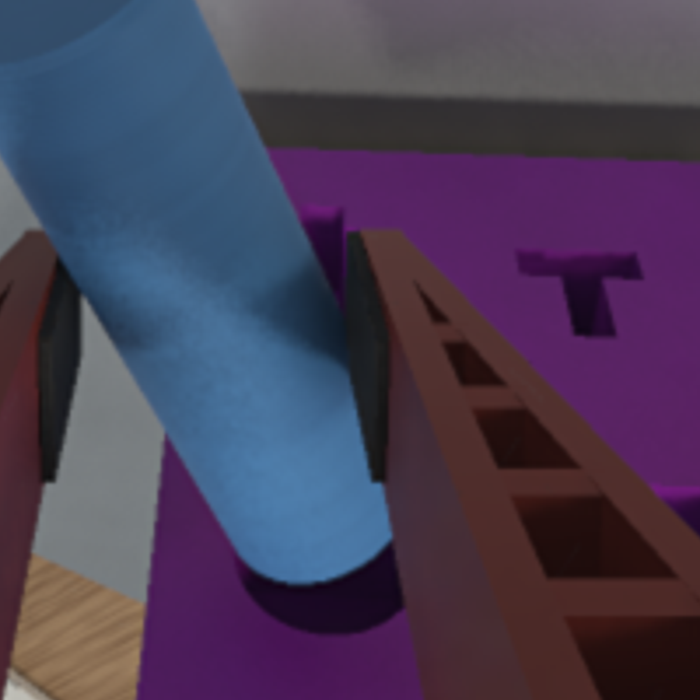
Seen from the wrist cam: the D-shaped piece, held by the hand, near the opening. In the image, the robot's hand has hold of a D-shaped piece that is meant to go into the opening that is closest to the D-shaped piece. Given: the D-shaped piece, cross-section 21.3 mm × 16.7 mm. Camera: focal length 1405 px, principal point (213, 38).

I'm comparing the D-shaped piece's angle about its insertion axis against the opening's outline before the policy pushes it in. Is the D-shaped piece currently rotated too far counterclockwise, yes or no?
Yes.
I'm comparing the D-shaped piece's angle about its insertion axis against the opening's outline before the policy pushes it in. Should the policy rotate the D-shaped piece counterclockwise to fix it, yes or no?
No.
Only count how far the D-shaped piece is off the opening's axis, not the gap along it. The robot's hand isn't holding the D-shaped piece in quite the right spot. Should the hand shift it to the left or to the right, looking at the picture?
It should shift it to the right.
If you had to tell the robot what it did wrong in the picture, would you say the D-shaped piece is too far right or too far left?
I'd say it's too far left.
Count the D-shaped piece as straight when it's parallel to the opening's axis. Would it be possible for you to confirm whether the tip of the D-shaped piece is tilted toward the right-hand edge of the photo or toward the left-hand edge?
It is tilted toward the right-hand edge.
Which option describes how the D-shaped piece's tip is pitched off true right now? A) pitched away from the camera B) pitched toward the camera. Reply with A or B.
A
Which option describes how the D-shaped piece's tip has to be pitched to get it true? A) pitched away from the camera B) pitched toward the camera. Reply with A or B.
B
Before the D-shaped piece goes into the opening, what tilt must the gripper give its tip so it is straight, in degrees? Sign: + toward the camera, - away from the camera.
+3°
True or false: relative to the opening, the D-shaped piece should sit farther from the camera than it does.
True
